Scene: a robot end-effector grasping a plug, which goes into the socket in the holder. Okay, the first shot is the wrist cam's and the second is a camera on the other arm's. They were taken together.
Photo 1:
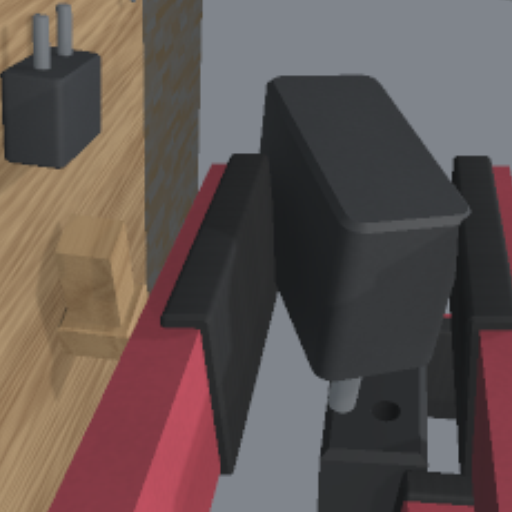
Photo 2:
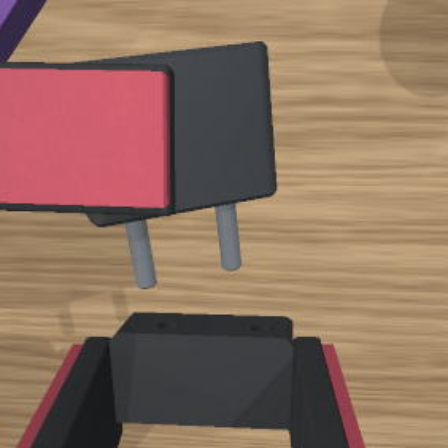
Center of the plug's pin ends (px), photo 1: [322, 360]
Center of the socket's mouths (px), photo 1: [387, 373]
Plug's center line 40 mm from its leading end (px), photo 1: [360, 156]
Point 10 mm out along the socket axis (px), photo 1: [391, 328]
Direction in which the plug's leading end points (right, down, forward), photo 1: [-0.20, 0.78, 0.59]
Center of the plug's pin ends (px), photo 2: [190, 277]
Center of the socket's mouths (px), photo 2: [215, 326]
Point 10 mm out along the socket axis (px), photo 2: [215, 278]
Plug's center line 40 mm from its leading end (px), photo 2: [160, 69]
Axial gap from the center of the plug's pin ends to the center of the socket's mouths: 7.4 mm
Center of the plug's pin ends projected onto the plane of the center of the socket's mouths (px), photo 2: [191, 310]
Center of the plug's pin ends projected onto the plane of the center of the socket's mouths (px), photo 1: [320, 395]

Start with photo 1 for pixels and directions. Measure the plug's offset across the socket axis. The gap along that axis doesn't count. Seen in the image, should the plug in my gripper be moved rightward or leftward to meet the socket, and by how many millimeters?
Rightward, 11.2 mm

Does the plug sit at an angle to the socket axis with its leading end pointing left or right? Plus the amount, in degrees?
Left, 6.2°

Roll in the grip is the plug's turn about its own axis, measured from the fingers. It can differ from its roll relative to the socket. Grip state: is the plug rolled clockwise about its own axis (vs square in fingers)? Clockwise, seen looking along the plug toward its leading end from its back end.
No

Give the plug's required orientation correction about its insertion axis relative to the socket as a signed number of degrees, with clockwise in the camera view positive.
23.8°

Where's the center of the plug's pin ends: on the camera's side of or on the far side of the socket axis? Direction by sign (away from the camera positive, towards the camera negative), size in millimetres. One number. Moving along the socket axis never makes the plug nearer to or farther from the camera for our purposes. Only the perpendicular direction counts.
-6.5

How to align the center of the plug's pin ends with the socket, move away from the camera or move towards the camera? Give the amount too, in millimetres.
Away, 6.5 mm

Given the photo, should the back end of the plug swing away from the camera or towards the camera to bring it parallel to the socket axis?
Away

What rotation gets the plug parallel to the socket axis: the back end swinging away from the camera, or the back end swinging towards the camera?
Away

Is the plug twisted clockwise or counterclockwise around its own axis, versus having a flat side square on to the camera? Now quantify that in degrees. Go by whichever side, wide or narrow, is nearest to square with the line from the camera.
Counterclockwise, 25.7°
